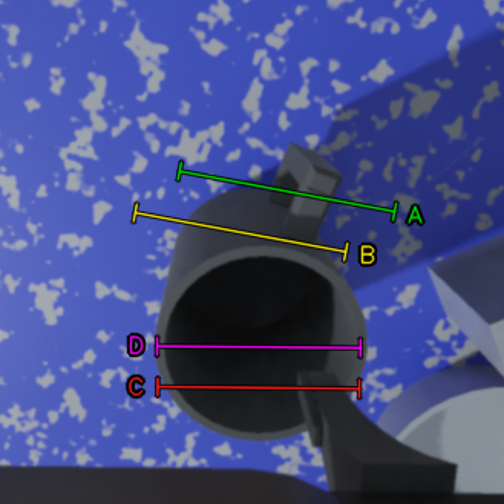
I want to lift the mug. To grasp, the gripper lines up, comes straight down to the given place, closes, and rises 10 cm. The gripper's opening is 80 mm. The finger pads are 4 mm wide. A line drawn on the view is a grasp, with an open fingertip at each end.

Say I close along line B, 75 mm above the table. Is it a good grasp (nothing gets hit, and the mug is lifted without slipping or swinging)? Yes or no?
Yes
